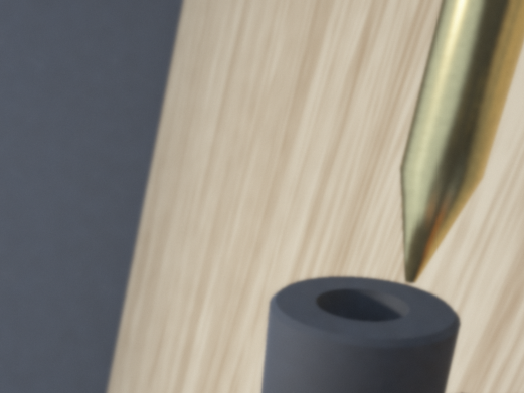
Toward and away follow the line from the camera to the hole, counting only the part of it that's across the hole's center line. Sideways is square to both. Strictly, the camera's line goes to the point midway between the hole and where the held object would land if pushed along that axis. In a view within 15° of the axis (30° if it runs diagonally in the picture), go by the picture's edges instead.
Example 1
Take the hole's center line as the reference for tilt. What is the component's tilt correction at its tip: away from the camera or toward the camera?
The tip needs 3° away from the camera.

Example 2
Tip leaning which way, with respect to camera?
Toward the camera.

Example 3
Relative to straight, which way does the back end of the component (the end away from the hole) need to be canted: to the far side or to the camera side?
Camera side

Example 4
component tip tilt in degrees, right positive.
-5

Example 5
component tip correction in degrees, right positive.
5

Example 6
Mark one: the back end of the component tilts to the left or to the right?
right

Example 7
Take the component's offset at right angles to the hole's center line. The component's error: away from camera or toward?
Away from the camera.

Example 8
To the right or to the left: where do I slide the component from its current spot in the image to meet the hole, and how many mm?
To the left, 2.9 mm
